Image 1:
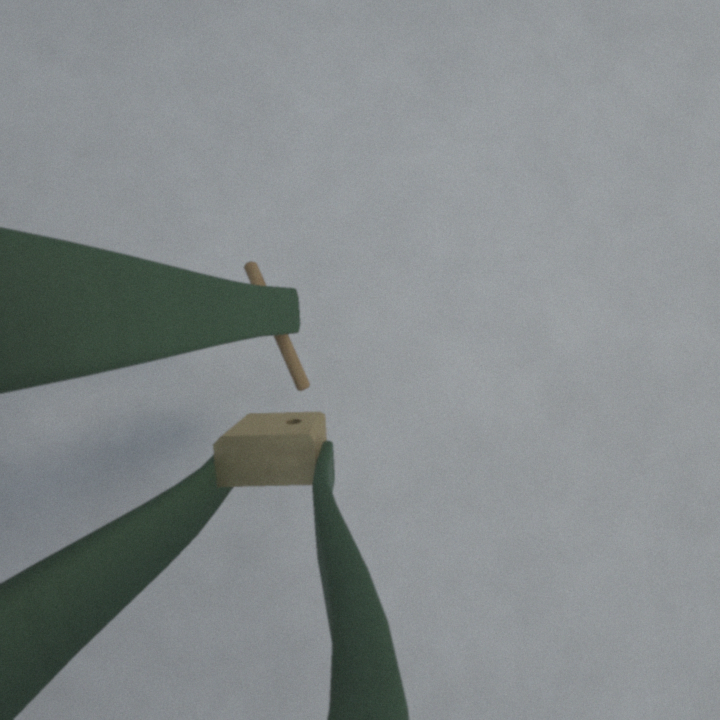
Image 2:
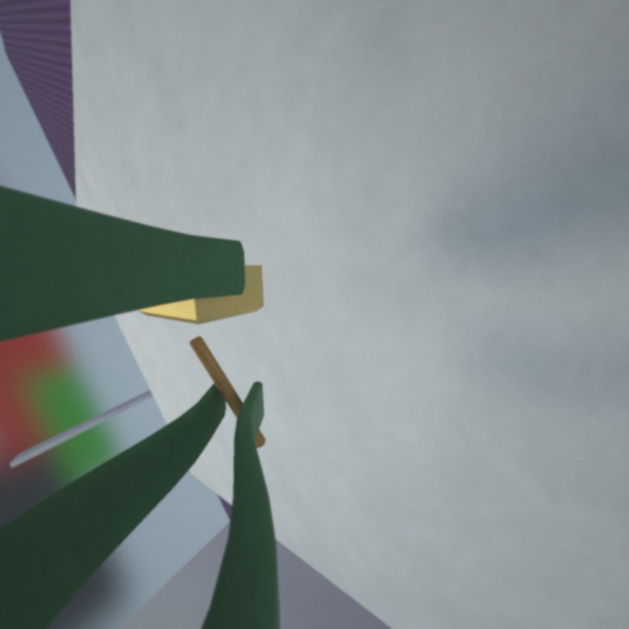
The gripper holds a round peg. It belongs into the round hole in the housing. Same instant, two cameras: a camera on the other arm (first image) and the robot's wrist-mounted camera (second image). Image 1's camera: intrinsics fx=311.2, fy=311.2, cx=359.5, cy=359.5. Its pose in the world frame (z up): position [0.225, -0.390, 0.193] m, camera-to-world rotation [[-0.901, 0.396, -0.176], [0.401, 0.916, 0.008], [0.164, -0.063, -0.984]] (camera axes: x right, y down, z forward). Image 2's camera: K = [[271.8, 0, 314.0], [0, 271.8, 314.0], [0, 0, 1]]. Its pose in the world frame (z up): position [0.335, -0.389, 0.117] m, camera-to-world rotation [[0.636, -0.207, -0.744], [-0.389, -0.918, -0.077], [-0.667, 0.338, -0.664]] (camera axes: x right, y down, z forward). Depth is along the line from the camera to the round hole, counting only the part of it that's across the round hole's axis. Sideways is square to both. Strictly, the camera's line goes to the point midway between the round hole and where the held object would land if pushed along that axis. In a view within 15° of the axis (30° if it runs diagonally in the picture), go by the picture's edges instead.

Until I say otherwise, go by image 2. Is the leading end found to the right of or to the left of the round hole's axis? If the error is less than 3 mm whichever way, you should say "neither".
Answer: neither

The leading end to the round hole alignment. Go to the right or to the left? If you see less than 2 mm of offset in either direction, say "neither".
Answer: neither

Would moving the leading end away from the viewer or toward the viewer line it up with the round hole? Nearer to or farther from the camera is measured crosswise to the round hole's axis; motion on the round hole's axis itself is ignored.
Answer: toward

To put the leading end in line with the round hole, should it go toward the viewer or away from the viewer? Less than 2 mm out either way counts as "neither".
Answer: toward

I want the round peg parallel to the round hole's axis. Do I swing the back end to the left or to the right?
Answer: left

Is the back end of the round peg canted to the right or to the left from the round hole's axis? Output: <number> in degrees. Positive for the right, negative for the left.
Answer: 24

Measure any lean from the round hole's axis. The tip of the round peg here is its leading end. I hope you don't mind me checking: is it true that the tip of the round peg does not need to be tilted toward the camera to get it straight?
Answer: No

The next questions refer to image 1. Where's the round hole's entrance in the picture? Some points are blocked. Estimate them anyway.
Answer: [293, 421]

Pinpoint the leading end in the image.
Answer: [304, 389]

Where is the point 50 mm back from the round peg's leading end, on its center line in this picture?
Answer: [250, 265]

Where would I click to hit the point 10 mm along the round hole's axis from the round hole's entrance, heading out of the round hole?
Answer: [291, 393]

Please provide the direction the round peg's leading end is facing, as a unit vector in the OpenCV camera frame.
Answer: [0.42, 0.90, -0.12]

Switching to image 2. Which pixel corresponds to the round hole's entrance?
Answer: [192, 311]

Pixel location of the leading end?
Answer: [194, 338]

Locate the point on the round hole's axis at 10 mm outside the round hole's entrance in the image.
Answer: [195, 338]

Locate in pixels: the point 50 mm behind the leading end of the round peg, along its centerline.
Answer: [260, 443]

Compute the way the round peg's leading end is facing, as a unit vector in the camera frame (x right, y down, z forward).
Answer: [-0.47, -0.87, -0.16]

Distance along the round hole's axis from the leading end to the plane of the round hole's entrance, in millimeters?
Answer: 10.9 mm

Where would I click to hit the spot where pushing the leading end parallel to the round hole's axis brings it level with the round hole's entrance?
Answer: [191, 309]

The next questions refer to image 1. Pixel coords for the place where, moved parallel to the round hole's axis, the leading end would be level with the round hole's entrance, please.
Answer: [306, 419]
